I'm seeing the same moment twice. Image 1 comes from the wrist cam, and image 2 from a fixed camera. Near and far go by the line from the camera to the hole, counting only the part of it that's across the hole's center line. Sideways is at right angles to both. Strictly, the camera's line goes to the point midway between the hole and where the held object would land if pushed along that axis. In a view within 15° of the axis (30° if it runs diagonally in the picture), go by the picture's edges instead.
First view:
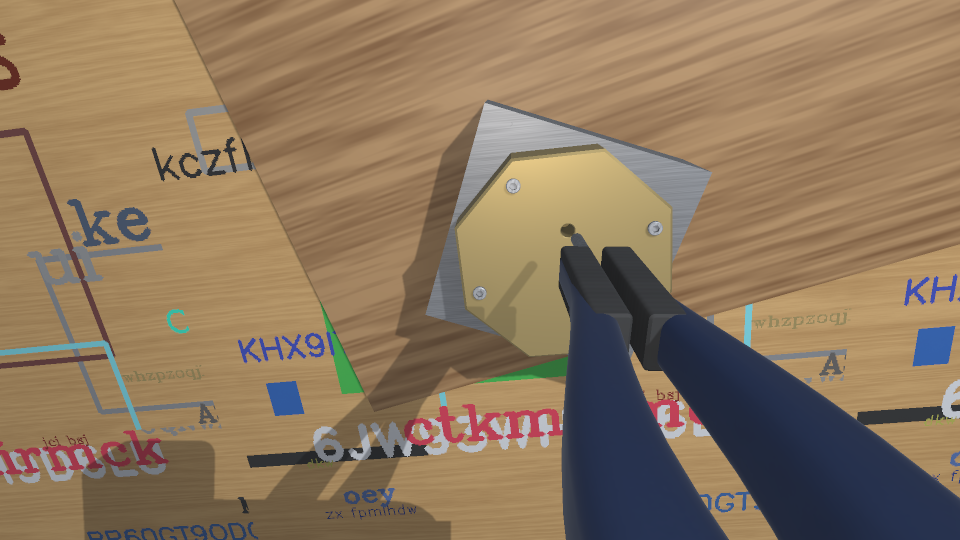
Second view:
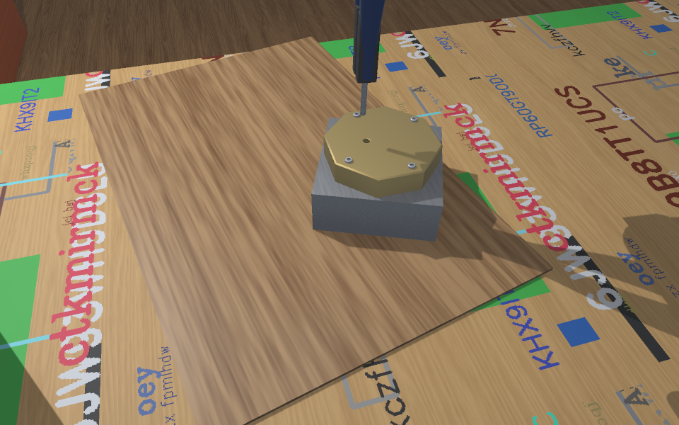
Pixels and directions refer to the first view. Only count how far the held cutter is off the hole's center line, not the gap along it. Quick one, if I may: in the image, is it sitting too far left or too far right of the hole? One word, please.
right

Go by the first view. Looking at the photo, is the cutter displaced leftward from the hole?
No

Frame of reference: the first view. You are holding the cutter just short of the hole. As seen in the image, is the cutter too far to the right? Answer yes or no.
Yes

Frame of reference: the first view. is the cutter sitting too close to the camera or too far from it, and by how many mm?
too close to the camera, 3 mm

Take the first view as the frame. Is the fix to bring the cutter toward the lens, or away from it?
Away from the lens, 3 mm.

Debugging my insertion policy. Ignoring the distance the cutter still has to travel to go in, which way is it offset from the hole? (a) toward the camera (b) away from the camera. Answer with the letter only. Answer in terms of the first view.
a
